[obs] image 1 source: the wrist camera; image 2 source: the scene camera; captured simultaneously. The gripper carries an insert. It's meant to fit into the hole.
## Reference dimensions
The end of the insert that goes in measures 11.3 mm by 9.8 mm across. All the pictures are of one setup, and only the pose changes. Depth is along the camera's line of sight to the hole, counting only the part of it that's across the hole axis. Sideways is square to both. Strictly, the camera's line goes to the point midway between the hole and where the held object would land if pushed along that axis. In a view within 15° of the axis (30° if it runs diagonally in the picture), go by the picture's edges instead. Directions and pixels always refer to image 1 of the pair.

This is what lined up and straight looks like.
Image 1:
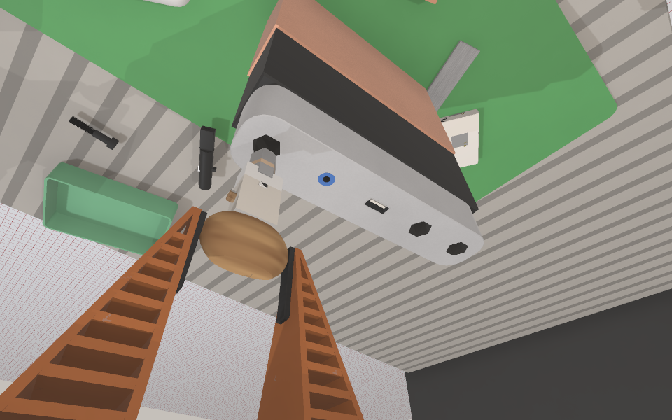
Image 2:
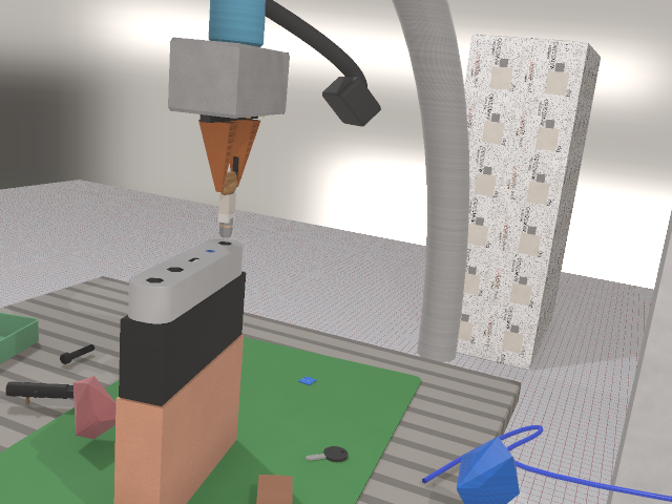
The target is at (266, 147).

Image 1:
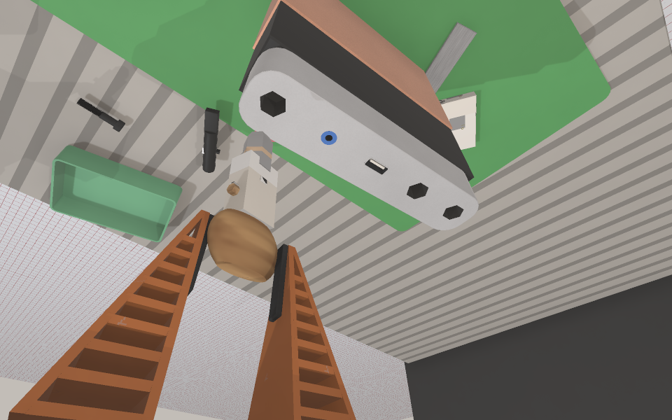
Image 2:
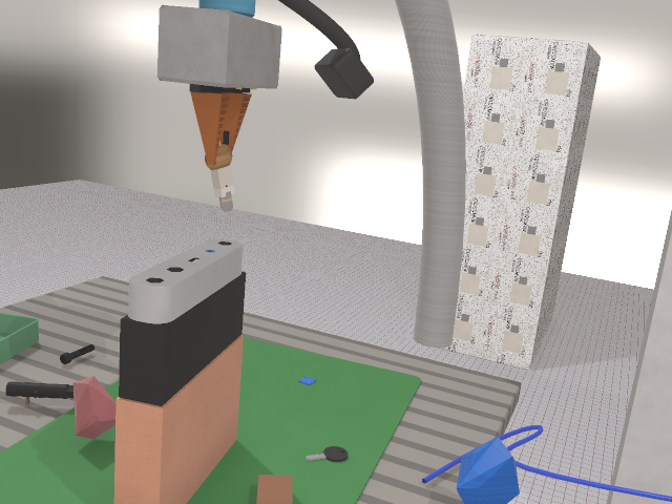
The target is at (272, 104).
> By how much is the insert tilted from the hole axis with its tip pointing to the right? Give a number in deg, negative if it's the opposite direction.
-4.5
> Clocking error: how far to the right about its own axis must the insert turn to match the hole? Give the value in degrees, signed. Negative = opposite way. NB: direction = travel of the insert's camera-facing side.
-23.6
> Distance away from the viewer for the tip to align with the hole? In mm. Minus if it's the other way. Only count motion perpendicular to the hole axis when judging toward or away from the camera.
0.3
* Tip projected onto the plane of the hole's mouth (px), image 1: (267, 102)

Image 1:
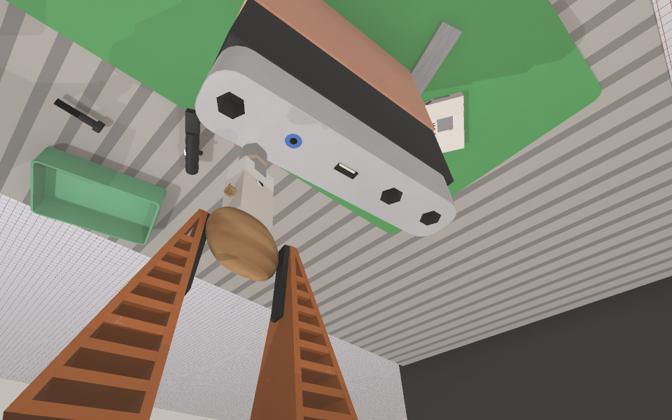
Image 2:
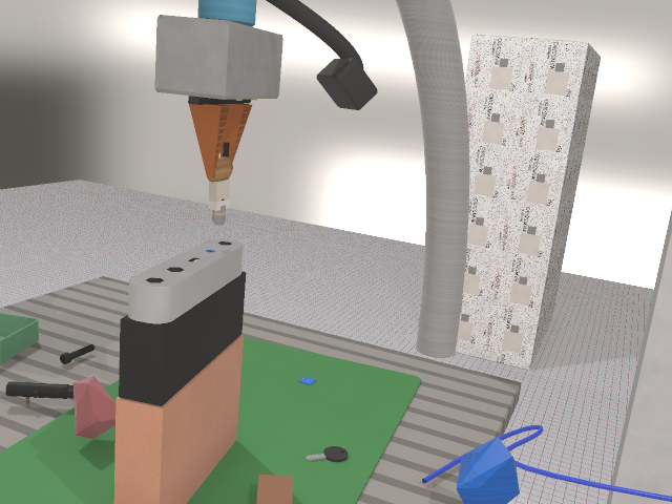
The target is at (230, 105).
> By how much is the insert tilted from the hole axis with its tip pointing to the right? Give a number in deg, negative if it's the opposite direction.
-5.6
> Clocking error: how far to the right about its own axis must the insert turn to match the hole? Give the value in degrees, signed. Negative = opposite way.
-20.4
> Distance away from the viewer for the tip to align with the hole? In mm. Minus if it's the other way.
-3.5
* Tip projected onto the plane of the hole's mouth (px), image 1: (260, 124)

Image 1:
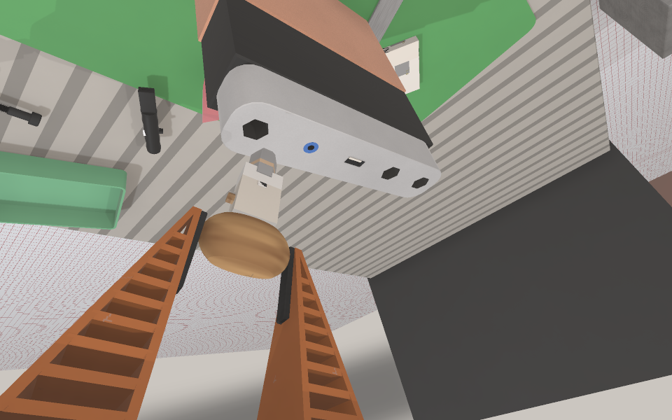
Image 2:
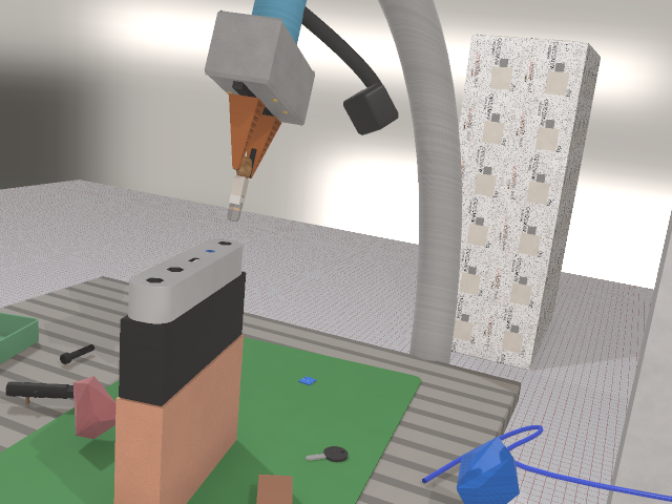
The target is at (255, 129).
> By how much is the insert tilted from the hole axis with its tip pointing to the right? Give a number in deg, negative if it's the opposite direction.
13.7
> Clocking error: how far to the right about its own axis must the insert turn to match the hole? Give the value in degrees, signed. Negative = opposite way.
5.3
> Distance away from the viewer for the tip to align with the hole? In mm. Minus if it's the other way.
5.0
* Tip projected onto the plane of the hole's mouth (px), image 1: (258, 121)

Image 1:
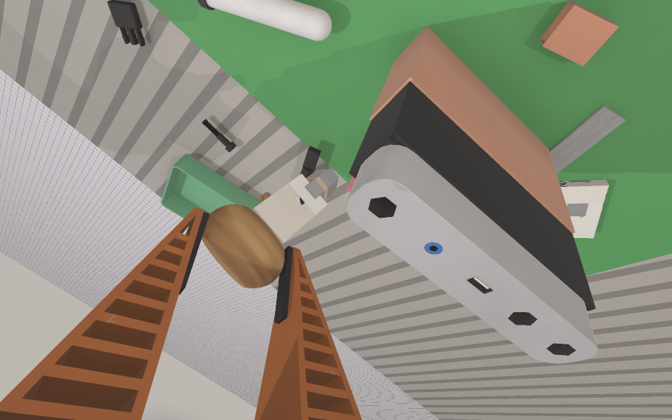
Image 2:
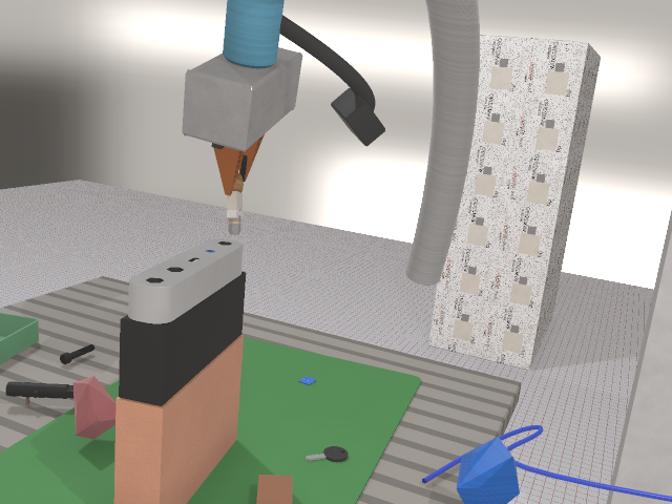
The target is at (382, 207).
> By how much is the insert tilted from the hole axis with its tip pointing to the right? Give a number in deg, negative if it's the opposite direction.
19.3
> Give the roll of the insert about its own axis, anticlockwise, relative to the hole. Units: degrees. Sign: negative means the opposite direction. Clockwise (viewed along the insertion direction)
0.0
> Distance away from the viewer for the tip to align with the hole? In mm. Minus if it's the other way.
8.7
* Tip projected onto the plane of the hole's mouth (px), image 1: (332, 173)
